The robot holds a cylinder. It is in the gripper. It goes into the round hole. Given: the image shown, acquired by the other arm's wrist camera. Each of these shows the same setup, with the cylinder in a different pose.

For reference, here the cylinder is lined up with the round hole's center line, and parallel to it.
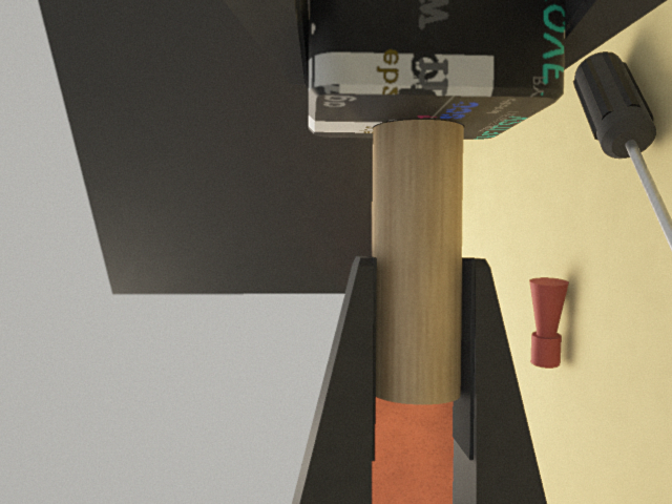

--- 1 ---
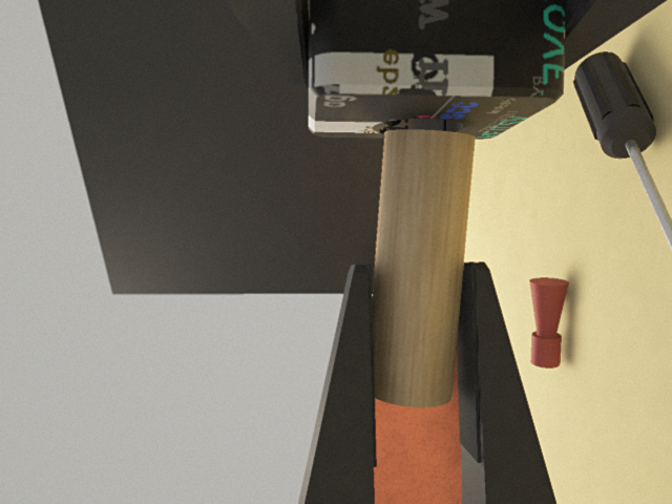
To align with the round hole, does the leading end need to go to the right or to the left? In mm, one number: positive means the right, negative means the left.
-2.1

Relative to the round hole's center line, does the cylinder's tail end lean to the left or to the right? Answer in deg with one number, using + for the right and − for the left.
-4.2

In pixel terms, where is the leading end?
(429, 135)

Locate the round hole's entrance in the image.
(417, 128)

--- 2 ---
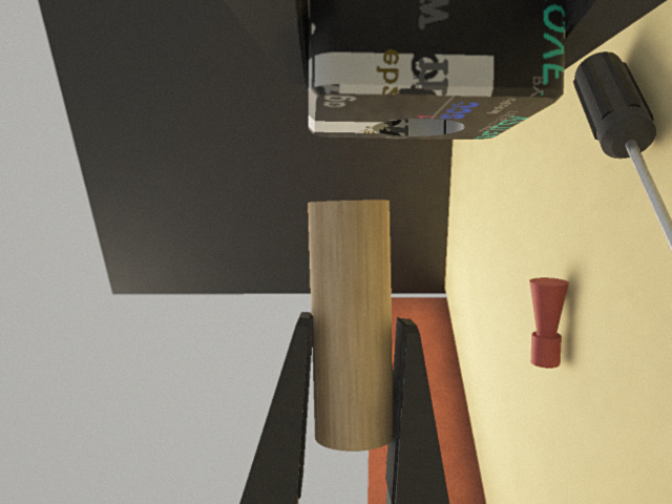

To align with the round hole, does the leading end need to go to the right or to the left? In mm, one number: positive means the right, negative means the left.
12.8

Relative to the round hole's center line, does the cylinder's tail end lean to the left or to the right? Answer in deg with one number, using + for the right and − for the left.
1.8

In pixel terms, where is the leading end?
(348, 201)

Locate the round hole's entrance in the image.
(417, 128)

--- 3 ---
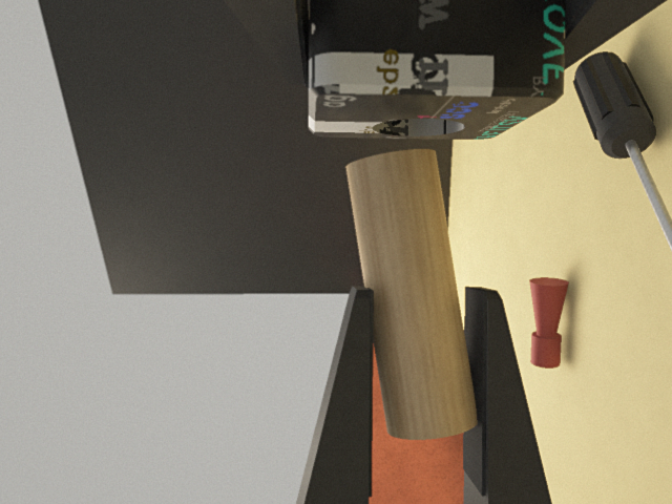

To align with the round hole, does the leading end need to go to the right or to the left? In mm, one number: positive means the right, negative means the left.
4.8

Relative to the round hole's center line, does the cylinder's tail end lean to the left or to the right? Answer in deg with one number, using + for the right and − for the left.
9.4

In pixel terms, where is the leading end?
(390, 160)

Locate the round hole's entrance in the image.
(417, 128)

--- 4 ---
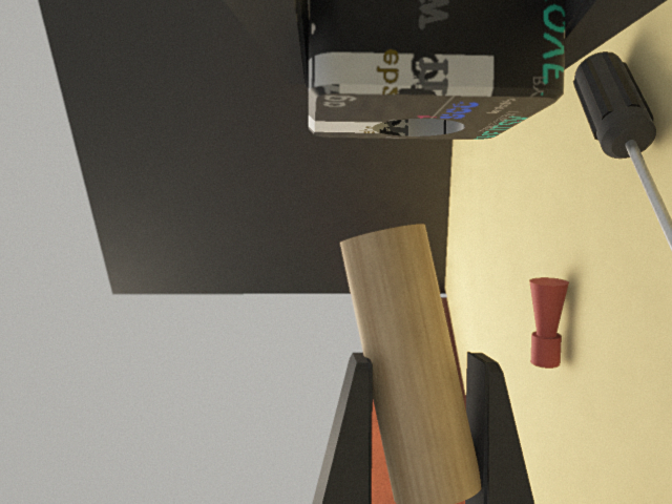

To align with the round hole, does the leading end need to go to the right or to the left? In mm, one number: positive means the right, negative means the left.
6.2

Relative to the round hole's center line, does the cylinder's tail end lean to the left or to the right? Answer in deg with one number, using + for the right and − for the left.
12.7

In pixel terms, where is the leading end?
(382, 234)

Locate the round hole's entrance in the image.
(417, 128)

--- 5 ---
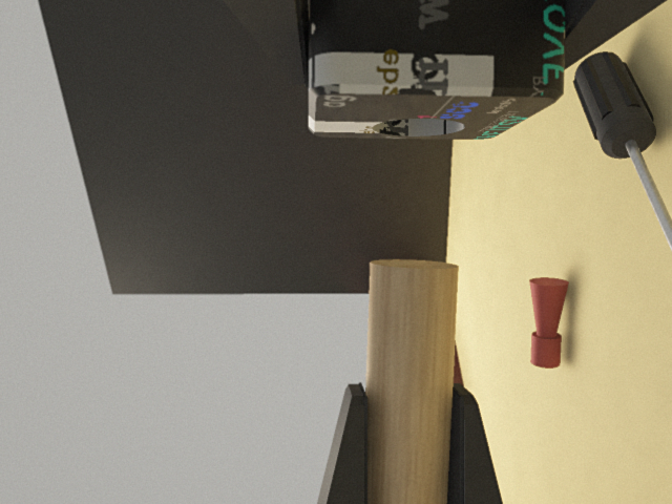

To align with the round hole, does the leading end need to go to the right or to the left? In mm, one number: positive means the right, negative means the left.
0.4

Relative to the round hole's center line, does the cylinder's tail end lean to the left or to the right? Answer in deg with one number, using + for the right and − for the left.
-1.9

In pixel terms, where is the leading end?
(414, 263)

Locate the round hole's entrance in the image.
(417, 128)

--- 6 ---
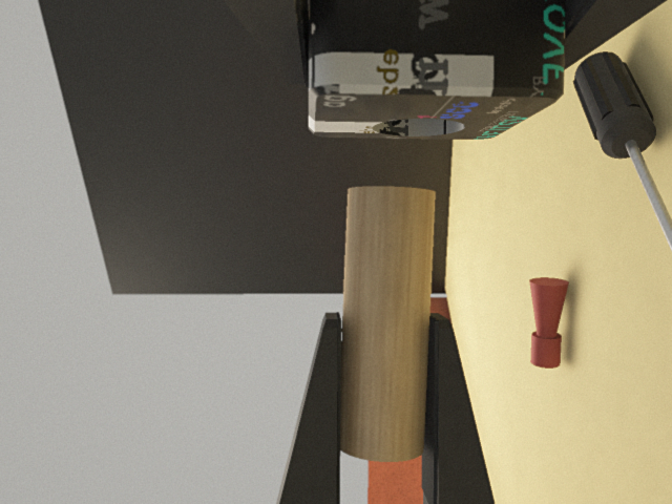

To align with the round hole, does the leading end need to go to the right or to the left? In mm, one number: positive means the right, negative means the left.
4.7

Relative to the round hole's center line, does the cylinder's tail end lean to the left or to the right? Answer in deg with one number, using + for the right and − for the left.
-1.9

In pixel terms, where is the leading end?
(391, 191)

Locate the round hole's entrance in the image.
(417, 128)

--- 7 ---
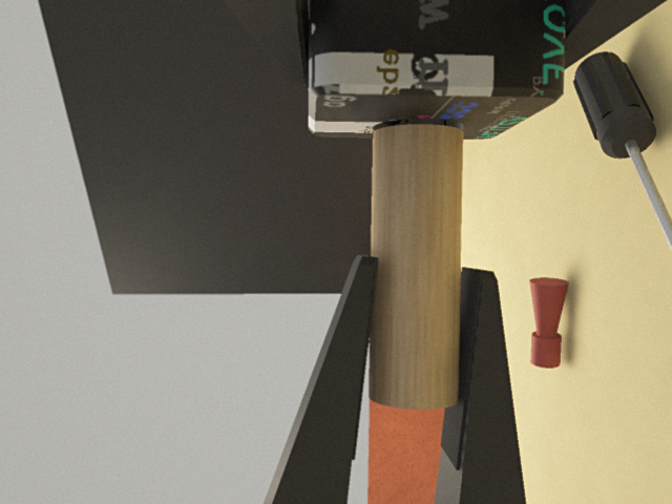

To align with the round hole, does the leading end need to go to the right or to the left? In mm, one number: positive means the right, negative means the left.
0.0

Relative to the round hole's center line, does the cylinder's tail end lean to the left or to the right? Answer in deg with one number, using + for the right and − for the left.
-0.5

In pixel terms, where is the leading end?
(417, 133)

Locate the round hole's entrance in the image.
(417, 128)
